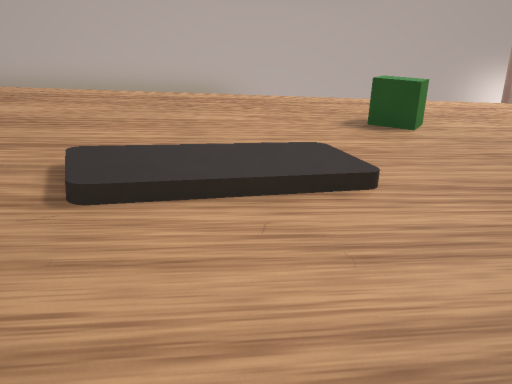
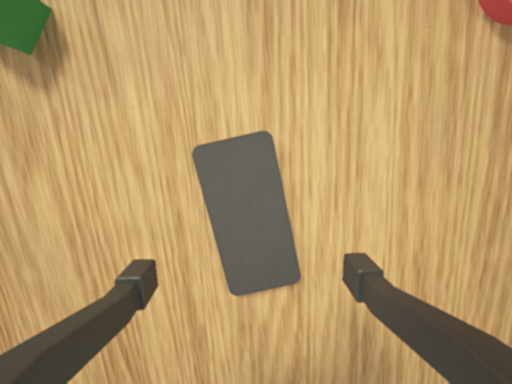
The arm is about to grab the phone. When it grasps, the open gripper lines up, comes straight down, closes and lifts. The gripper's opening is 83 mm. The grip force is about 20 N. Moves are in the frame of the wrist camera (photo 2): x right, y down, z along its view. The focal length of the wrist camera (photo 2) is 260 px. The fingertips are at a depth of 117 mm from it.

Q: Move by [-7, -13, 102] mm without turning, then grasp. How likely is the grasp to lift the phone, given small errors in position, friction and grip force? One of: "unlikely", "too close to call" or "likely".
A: too close to call

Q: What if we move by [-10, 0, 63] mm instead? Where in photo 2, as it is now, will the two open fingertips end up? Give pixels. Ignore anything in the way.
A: [177, 244] and [297, 241]

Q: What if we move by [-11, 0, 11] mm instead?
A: [144, 265] and [313, 260]

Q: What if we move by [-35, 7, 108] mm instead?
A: [164, 241] and [261, 239]

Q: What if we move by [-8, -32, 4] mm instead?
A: [143, 200] and [322, 195]

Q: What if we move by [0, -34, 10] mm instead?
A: [166, 197] and [336, 193]

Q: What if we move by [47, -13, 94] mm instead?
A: [260, 220] and [362, 217]

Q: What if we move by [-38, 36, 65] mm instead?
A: [139, 296] and [258, 292]
